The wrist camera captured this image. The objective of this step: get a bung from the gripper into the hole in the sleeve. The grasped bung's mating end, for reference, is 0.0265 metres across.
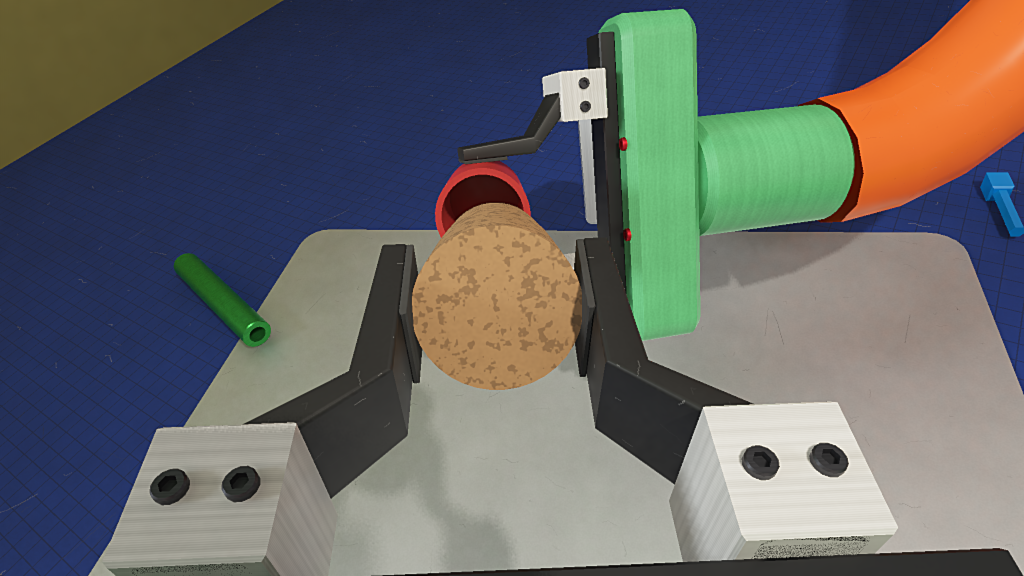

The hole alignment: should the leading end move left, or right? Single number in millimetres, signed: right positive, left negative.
-3.7
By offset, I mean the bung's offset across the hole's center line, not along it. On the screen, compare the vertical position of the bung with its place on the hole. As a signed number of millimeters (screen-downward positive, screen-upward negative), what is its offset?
-1.2 mm
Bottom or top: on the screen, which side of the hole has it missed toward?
top
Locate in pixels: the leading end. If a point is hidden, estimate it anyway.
(495, 253)
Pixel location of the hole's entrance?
(482, 216)
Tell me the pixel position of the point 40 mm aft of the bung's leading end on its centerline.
(497, 303)
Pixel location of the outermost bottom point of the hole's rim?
(483, 256)
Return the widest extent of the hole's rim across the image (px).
83 px
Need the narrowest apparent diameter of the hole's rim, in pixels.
81 px
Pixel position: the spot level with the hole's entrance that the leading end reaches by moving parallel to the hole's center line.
(494, 212)
